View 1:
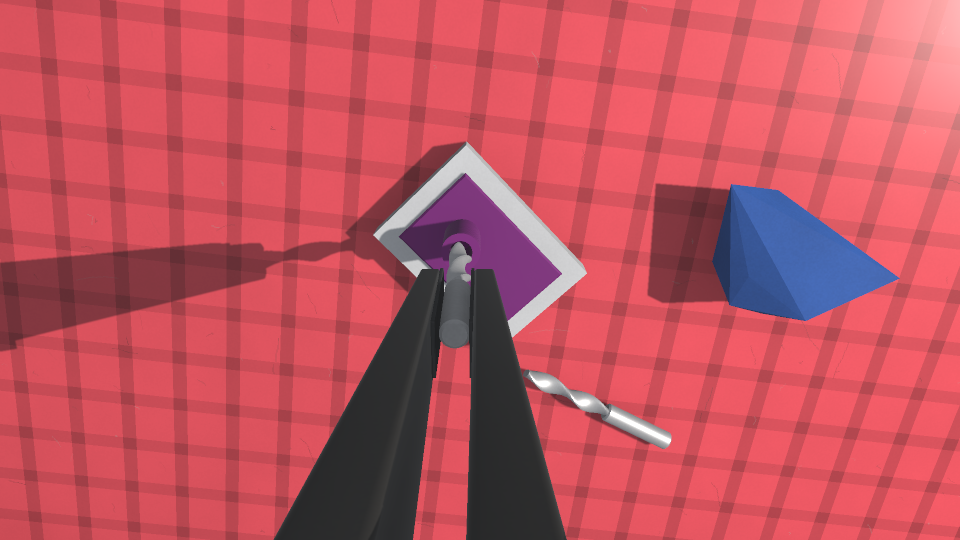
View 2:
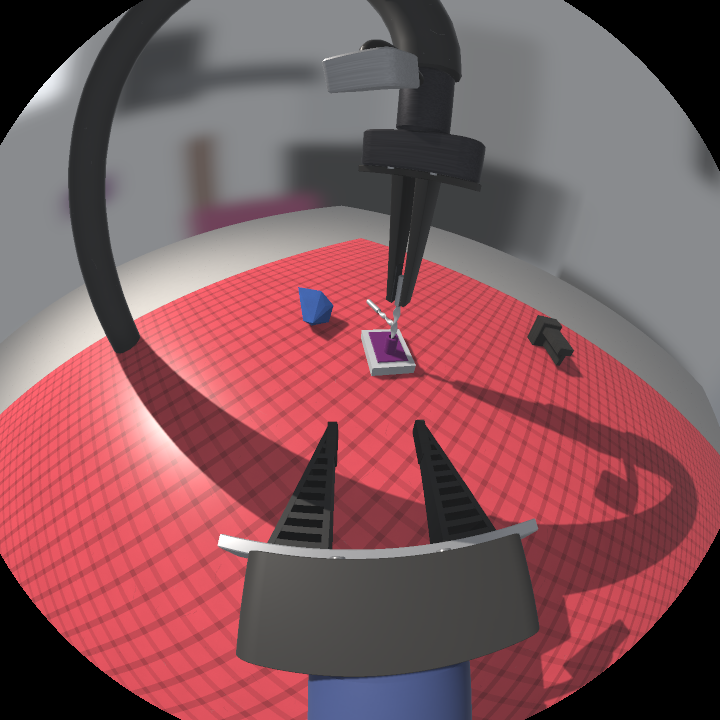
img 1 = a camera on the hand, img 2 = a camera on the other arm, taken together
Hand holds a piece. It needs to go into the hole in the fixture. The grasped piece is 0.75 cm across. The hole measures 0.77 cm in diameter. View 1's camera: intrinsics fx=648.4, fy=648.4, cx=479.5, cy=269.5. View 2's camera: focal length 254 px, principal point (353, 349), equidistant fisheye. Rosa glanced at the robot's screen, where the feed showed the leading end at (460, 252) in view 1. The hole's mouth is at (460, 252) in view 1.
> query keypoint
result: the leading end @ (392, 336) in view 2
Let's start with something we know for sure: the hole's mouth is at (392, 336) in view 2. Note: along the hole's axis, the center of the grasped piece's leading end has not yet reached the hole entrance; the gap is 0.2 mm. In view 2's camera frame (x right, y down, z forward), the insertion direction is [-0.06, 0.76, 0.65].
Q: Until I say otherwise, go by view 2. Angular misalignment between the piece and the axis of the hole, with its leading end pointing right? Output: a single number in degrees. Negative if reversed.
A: 0

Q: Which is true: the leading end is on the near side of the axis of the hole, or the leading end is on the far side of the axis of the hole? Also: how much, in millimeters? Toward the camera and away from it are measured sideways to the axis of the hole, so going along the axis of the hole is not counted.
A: 0 mm
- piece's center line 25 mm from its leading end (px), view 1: (459, 276)
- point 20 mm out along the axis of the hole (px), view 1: (459, 271)
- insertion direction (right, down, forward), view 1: [0.00, -0.31, 0.95]
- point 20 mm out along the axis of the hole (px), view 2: (395, 320)
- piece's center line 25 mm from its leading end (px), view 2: (396, 316)
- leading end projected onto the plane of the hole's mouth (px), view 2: (392, 336)
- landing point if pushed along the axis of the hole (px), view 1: (460, 252)
